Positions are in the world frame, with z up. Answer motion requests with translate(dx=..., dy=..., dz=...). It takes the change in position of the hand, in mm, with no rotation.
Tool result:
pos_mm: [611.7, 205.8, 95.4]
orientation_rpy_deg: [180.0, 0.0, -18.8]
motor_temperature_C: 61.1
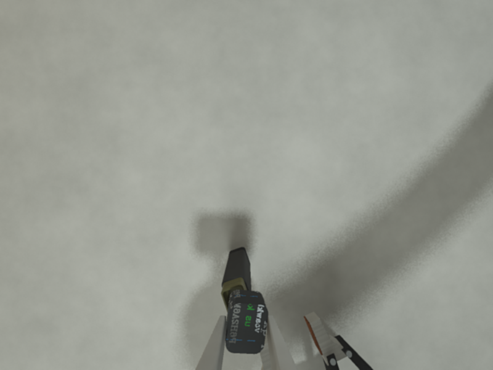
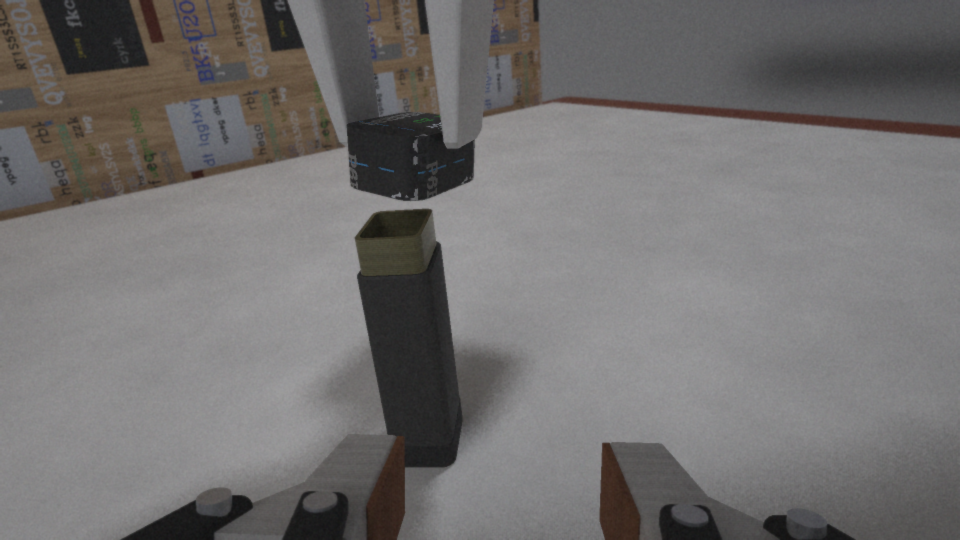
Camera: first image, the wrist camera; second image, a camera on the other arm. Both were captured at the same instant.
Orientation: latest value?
[180.0, 0.0, -18.8]
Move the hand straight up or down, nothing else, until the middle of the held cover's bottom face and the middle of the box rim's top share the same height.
translate(dx=0.0, dy=0.0, dz=-11.3)
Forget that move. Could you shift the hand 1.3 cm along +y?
translate(dx=0.0, dy=13.0, dz=0.0)
